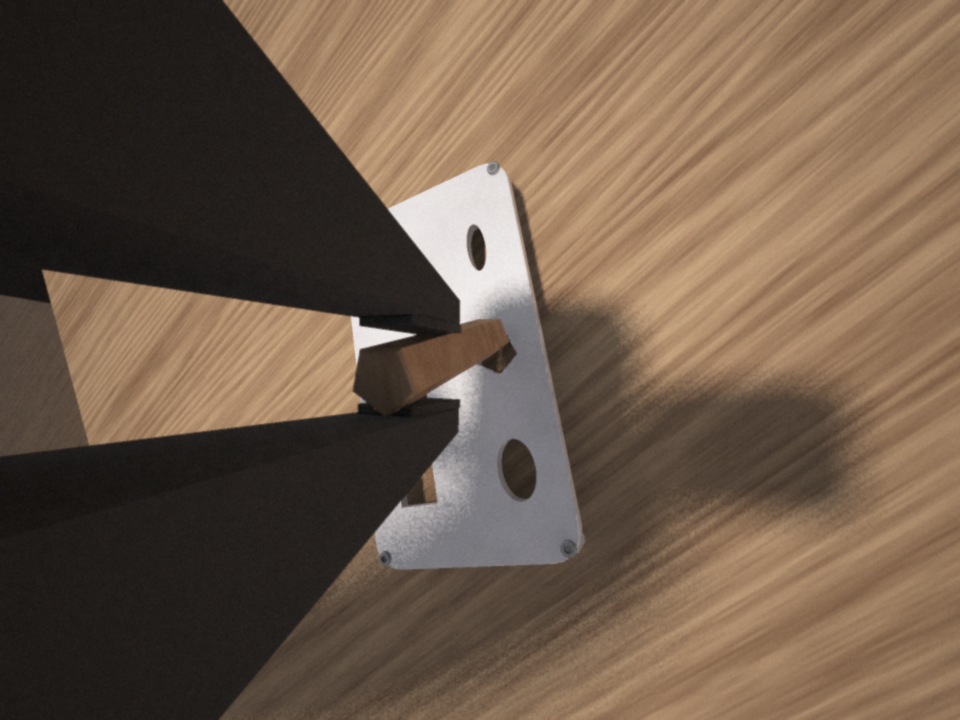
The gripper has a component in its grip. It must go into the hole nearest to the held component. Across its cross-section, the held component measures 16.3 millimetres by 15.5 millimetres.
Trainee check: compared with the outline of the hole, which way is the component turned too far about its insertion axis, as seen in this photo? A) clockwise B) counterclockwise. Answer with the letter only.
A
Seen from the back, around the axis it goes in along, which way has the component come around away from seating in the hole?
Clockwise
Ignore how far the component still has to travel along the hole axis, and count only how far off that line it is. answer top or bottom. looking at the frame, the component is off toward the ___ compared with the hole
top
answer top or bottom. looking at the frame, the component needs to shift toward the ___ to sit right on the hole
bottom
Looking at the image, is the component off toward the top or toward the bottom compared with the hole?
It's off toward the top of the image.
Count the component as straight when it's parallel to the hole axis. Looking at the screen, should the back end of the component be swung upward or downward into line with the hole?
upward
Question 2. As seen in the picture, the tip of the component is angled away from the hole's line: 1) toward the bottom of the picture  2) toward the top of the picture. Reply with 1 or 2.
2
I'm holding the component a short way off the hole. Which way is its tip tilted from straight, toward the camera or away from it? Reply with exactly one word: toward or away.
away
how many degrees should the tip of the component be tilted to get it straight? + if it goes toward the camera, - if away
+13°
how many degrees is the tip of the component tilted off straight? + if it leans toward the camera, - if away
-13°
